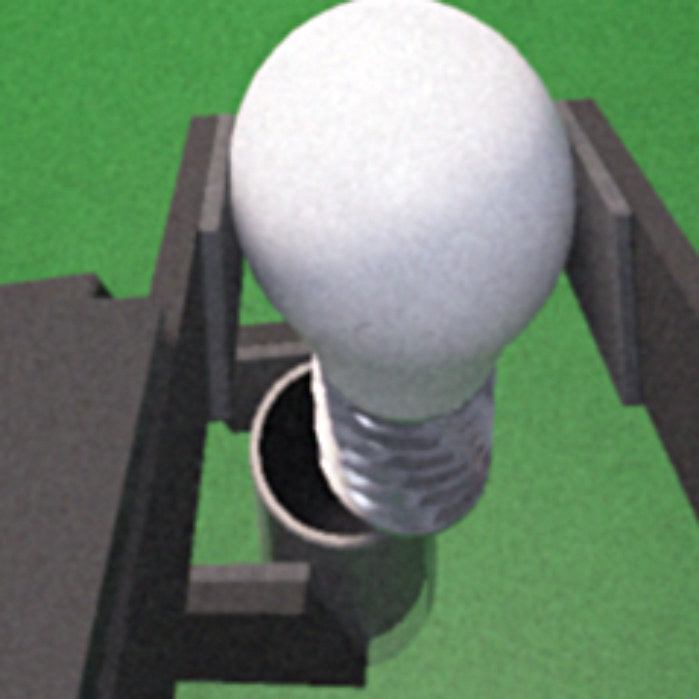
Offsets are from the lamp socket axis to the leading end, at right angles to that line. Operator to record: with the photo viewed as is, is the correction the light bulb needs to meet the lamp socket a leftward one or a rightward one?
Leftward
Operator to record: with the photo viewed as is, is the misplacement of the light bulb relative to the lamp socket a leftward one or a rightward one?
Rightward
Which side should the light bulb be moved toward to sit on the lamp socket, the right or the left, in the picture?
left
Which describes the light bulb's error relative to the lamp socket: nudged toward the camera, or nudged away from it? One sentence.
It's nudged toward the camera.
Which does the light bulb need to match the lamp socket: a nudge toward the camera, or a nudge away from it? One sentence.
It needs a nudge away from the camera.
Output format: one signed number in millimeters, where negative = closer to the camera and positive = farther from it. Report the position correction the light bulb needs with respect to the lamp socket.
6.3
